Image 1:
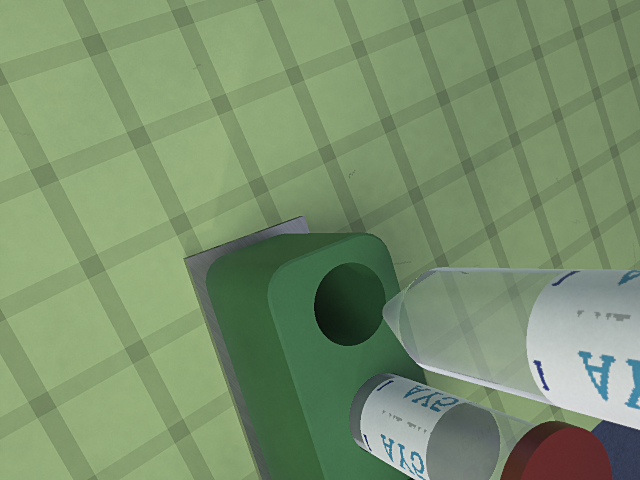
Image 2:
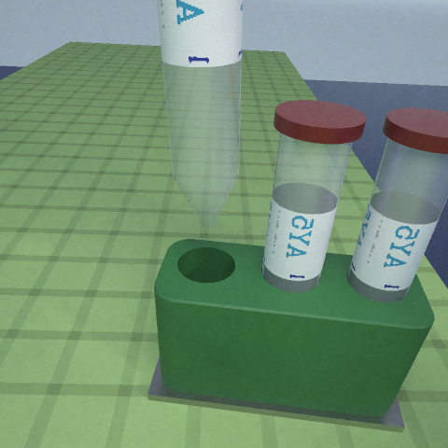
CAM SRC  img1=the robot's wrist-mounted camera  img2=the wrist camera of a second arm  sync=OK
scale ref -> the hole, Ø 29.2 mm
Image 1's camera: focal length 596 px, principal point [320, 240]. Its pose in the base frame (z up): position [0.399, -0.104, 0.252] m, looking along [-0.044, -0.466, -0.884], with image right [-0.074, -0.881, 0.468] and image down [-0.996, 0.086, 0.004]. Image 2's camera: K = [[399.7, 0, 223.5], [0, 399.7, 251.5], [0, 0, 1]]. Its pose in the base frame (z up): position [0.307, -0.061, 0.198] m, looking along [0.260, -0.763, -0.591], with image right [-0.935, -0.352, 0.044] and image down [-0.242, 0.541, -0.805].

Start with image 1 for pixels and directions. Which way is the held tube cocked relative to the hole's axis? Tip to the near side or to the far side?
Far side
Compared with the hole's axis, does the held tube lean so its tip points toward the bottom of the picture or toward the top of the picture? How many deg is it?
1° down
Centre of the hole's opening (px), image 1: [351, 304]
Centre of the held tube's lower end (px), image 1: [392, 312]
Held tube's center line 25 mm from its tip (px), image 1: [441, 319]
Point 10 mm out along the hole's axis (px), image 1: [366, 307]
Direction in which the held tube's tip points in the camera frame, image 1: [-0.43, 0.03, 0.90]
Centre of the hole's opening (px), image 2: [206, 264]
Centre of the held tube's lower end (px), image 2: [207, 222]
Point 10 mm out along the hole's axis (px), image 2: [206, 248]
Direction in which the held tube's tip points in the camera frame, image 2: [0.00, 0.79, 0.61]
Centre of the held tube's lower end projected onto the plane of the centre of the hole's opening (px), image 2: [206, 264]
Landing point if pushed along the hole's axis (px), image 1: [351, 304]
